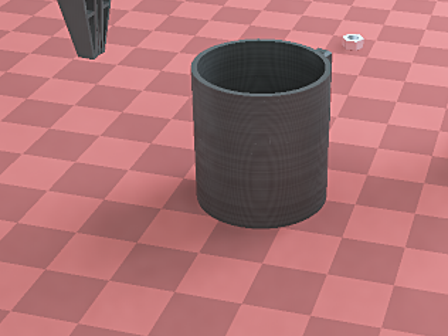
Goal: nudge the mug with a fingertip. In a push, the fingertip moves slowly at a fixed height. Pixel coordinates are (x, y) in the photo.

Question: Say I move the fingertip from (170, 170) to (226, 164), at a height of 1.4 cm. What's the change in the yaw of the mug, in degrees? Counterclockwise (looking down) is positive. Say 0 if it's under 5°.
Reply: -16
